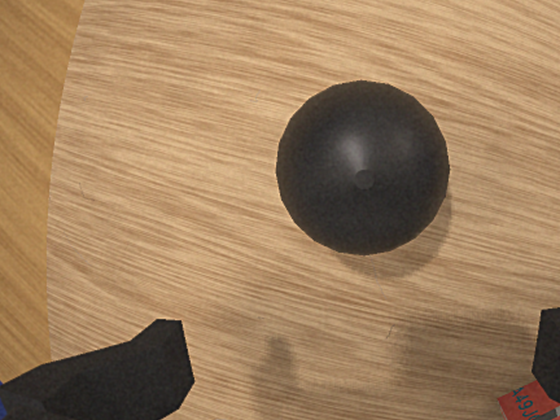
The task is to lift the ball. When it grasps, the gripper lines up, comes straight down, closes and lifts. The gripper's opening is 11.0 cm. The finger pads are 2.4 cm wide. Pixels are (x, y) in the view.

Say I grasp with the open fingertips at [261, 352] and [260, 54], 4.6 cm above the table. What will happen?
A finger catches its edge, and pushes it aside.
